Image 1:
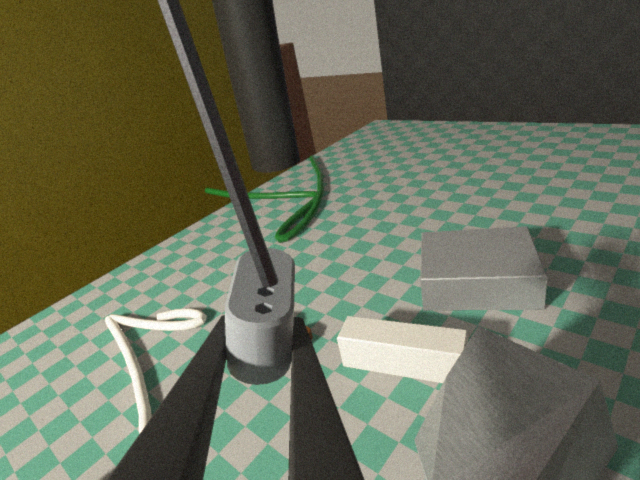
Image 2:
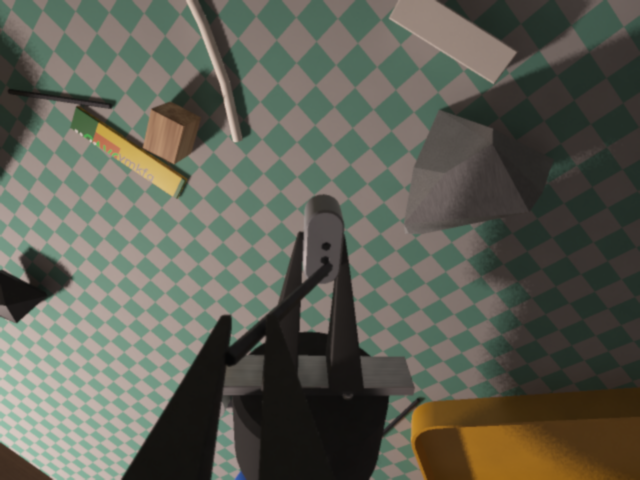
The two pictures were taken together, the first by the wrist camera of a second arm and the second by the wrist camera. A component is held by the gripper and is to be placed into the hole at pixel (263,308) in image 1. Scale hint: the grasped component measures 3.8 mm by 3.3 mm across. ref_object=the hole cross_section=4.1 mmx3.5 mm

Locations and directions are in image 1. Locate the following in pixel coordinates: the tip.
[271, 284]

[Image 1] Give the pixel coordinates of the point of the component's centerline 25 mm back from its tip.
[230, 173]

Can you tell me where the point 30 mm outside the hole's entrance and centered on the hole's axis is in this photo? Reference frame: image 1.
[265, 169]

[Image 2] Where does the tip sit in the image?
[328, 266]

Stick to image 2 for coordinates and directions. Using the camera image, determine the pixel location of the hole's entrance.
[324, 273]

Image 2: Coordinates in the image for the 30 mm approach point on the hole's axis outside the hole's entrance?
[329, 323]

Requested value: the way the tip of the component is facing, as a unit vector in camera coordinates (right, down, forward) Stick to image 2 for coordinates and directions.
[0.30, -0.19, 0.94]

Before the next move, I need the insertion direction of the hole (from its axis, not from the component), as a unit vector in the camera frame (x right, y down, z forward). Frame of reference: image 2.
[-0.05, -0.47, 0.88]

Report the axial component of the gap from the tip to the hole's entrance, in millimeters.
2.6

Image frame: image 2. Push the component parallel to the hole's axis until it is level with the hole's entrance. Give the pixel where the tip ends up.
[328, 263]

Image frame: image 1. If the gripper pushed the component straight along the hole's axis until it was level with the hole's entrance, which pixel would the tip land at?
[271, 294]

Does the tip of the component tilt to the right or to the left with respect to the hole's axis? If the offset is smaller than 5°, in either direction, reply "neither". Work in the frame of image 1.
right

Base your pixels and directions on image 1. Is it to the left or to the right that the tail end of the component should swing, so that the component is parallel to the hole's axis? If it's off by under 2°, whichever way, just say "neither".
right

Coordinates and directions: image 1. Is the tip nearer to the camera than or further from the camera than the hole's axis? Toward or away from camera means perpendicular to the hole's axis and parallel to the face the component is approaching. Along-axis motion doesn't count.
further

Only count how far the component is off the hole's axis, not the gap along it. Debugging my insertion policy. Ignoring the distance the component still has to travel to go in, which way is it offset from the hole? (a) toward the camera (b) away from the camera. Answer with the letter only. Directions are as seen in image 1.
b

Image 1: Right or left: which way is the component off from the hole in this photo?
It's off to the right.

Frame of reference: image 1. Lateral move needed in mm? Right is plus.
-1.5 mm

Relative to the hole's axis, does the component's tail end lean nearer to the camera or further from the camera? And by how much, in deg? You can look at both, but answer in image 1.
17° further

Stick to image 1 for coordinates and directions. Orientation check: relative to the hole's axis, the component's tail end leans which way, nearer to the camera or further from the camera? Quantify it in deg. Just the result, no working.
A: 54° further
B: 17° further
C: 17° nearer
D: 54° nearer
B
